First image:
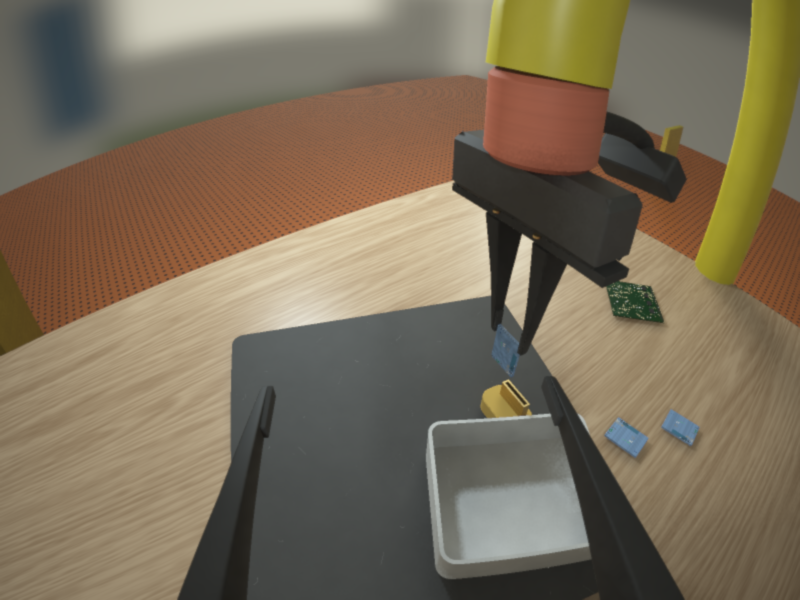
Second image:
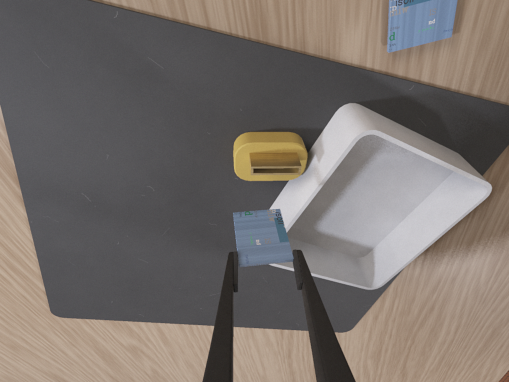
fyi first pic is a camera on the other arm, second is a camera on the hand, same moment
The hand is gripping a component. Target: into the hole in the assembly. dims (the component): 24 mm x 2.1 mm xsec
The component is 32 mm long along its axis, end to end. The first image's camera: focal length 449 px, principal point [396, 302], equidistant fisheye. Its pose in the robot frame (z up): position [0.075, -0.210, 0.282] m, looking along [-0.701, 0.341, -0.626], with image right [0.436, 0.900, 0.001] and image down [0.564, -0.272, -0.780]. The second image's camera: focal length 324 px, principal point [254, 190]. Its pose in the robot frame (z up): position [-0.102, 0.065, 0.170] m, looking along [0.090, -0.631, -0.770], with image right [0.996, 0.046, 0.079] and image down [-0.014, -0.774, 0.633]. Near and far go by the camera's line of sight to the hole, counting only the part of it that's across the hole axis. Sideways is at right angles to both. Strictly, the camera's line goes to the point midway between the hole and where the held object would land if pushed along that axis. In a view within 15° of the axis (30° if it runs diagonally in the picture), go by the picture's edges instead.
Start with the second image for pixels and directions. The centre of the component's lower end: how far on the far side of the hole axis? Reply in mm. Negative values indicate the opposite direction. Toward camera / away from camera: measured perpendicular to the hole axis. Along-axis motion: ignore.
6.6
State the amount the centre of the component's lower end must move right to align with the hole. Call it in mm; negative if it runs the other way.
13.7
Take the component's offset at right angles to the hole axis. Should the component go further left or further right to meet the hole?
right
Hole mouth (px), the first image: [516, 393]
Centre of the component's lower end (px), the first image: [502, 366]
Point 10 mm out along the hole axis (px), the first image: [518, 384]
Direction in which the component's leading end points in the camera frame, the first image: [0.00, 0.74, 0.67]
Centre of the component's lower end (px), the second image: [256, 211]
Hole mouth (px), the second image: [276, 170]
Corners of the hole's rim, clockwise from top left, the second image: [253, 168], [299, 168], [298, 172], [253, 173]
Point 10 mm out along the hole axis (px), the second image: [278, 181]
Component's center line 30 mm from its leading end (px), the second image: [265, 259]
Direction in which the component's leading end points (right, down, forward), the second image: [-0.13, -0.65, 0.75]
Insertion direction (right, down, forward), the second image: [-0.08, -0.63, 0.77]
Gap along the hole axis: 22.8 mm
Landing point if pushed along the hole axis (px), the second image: [253, 184]
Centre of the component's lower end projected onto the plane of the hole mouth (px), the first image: [497, 386]
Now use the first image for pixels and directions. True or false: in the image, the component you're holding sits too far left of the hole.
True
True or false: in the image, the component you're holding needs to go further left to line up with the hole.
False
